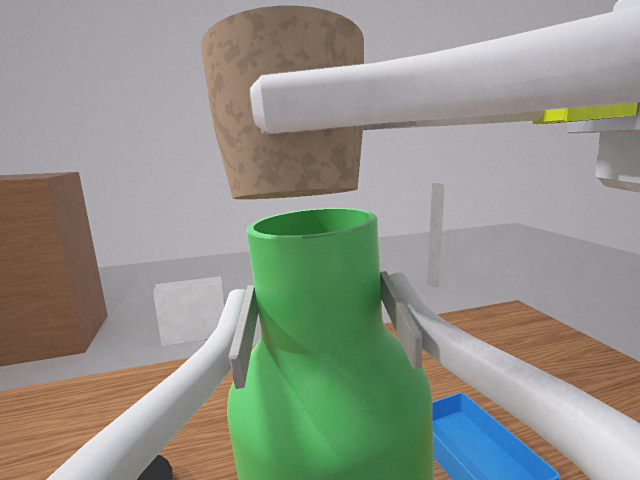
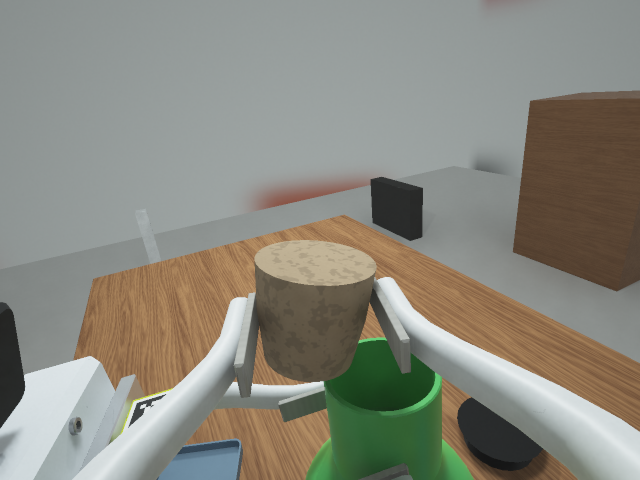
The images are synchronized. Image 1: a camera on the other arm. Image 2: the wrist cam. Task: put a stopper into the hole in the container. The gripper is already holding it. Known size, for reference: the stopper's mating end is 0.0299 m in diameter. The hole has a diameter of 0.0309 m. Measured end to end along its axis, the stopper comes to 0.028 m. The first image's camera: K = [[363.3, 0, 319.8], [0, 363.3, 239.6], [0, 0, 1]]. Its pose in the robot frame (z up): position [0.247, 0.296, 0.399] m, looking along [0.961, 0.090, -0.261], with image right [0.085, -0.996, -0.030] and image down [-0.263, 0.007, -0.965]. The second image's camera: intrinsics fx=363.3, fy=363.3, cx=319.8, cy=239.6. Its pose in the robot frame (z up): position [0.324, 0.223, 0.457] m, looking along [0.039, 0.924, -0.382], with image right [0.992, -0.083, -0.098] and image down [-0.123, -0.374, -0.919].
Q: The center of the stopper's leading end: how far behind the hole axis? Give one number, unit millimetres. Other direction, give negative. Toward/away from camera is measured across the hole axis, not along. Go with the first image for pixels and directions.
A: -20.2

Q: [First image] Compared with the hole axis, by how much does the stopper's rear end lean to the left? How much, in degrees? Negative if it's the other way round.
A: -1

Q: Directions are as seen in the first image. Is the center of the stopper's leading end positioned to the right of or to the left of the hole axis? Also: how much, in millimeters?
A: left, 3.0 mm

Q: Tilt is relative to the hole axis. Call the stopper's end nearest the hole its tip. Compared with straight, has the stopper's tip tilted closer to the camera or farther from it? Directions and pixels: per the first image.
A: Closer to the camera.

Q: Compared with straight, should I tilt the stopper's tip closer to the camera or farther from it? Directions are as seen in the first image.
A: Farther from the camera.
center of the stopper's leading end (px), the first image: (295, 194)
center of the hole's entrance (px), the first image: (311, 220)
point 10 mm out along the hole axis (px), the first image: (307, 182)
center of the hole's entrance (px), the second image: (380, 370)
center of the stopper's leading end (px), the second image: (308, 351)
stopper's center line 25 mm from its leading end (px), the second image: (314, 271)
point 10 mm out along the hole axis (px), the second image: (379, 342)
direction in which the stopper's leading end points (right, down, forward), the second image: [-0.08, 0.95, 0.31]
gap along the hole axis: 10.0 mm
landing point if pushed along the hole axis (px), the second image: (312, 380)
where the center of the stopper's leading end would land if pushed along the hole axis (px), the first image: (300, 241)

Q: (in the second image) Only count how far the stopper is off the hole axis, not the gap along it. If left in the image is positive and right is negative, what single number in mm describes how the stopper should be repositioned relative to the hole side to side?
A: -20.3 mm

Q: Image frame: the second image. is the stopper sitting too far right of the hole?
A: no
